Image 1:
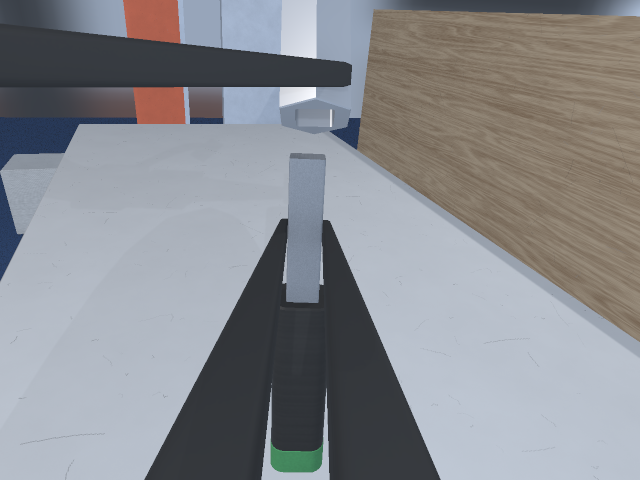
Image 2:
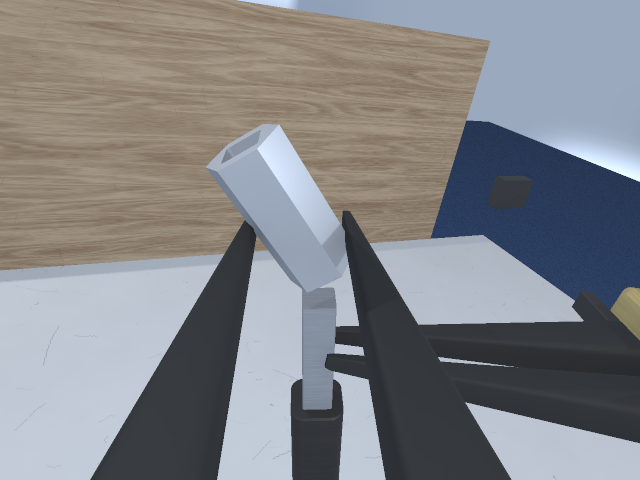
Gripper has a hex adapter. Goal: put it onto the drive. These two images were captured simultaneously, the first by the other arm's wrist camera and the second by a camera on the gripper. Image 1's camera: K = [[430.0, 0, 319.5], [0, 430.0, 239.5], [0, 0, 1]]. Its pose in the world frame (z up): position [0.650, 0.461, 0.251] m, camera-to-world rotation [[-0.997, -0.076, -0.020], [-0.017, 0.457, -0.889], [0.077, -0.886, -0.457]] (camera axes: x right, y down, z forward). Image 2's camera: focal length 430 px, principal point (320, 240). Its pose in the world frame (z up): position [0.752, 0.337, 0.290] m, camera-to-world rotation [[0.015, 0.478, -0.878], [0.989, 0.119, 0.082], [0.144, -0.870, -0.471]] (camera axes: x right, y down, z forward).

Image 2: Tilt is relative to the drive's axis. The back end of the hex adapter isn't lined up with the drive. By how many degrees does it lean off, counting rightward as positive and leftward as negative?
-30°

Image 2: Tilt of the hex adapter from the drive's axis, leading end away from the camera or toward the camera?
Away

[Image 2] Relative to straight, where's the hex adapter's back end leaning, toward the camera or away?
It's leaning toward the camera.

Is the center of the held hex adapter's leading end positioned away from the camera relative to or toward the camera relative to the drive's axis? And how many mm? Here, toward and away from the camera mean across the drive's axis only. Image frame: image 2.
Away, 1.5 mm

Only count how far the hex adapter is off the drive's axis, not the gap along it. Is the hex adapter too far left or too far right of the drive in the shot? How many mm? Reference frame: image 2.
Right, 1.0 mm
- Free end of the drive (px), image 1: (307, 156)
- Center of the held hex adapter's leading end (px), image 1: (314, 118)
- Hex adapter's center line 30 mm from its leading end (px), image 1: (315, 14)
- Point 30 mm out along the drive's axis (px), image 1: (312, 32)
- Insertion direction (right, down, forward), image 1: [-0.05, 0.94, 0.34]
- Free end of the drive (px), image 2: (318, 297)
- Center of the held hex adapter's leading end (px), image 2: (323, 265)
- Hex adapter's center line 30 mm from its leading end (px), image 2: (263, 178)
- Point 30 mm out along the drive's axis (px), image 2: (320, 201)
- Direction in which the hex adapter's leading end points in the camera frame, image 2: [0.48, 0.73, 0.48]
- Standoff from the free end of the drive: 9.9 mm
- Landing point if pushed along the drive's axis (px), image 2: (322, 294)
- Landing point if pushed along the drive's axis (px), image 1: (313, 157)

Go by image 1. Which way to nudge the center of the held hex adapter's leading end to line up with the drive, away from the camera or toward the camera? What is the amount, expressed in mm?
Away, 1.1 mm

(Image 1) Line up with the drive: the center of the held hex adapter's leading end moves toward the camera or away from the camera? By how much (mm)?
Away, 1.1 mm
